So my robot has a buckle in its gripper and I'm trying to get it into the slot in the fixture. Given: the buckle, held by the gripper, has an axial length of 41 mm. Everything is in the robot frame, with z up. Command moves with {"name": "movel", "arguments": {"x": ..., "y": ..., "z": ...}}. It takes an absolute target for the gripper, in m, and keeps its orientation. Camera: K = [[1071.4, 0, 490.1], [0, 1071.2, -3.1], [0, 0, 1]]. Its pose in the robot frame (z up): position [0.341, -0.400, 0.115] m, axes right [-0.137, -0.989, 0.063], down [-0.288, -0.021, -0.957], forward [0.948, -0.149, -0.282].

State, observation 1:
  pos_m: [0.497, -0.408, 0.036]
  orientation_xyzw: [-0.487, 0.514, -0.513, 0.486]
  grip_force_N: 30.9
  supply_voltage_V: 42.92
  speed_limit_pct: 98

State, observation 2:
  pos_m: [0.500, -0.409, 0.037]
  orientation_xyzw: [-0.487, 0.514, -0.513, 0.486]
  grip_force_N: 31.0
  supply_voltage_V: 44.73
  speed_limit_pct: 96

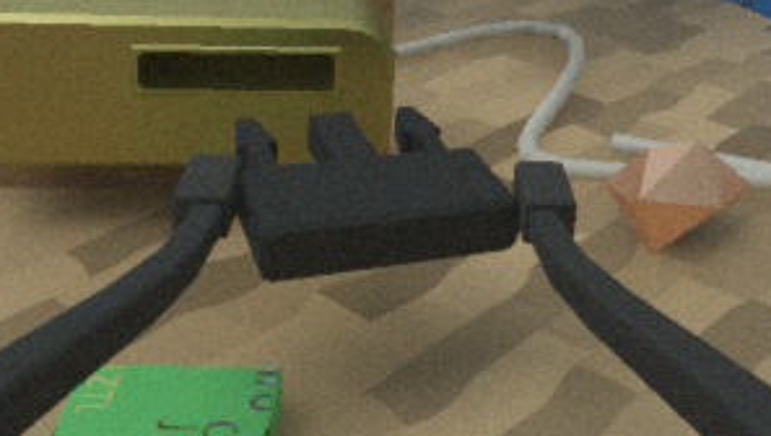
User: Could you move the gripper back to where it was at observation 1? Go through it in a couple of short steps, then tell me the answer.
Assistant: Now at [0.500, -0.409, 0.037]
Move by [-0.003, 0.001, -0.001]
x: 0.500 - 0.003 = 0.497
y: -0.409 + 0.001 = -0.408
z: 0.037 - 0.001 = 0.036
Final answer: {"name": "movel", "arguments": {"x": 0.497, "y": -0.408, "z": 0.036}}
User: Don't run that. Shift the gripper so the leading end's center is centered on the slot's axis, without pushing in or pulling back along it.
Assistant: {"name": "movel", "arguments": {"x": 0.500, "y": -0.391, "z": 0.039}}
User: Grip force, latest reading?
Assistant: 31.0 N
